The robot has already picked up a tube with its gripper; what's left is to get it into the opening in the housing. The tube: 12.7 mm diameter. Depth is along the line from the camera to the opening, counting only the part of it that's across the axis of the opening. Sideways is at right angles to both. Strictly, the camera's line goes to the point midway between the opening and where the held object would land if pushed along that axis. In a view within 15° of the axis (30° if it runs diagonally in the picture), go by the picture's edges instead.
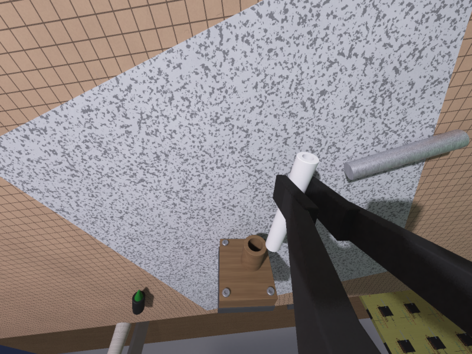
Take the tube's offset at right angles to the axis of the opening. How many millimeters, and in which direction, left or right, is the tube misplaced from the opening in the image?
14.2 mm, right
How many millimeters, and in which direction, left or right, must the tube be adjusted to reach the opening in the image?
14.2 mm, left
